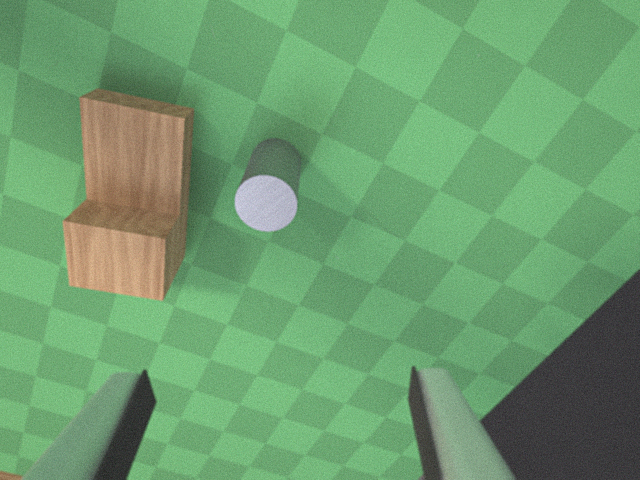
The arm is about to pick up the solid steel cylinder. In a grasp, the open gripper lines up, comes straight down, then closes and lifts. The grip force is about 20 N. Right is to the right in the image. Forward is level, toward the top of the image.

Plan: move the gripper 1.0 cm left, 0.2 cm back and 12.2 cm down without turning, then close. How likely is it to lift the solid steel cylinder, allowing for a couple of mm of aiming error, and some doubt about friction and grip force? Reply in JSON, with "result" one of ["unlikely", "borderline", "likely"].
{"result": "likely"}

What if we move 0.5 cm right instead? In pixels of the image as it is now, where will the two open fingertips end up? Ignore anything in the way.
(176, 385) and (433, 382)

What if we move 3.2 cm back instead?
(176, 470) and (396, 467)
